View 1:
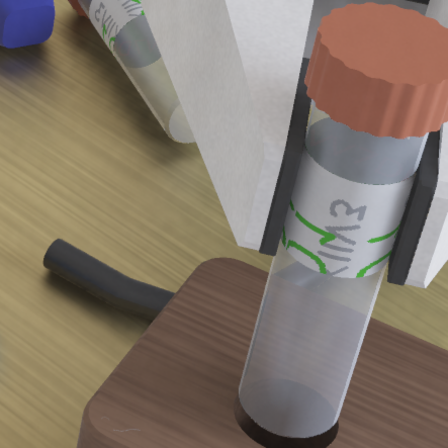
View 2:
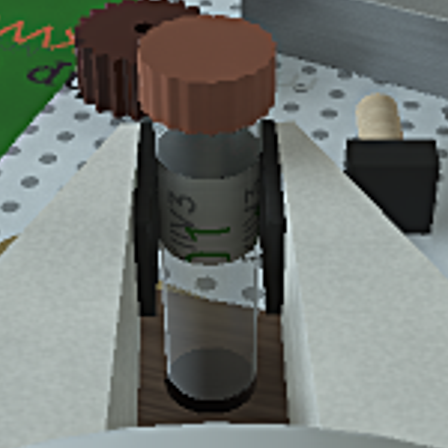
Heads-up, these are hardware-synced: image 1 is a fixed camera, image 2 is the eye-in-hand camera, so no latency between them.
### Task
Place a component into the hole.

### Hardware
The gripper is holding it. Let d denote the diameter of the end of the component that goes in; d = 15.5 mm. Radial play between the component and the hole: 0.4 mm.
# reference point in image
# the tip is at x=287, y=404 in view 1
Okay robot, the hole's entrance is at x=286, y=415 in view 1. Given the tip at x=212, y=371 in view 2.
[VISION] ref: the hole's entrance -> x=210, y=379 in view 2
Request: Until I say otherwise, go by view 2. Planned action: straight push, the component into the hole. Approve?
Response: Yes. It's lined up and straight, so guide it straight in.
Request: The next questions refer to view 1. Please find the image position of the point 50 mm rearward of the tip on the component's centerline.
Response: x=364, y=139
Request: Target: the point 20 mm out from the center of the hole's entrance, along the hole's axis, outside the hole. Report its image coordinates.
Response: x=314, y=318
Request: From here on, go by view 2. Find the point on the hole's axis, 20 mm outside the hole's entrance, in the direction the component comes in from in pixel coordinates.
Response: x=209, y=299
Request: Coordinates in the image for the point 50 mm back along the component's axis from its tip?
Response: x=208, y=138
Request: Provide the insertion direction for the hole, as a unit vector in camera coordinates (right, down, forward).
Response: [-0.01, 0.90, 0.43]
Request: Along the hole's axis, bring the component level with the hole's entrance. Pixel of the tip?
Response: x=212, y=380
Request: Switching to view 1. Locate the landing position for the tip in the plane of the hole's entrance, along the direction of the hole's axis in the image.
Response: x=284, y=415
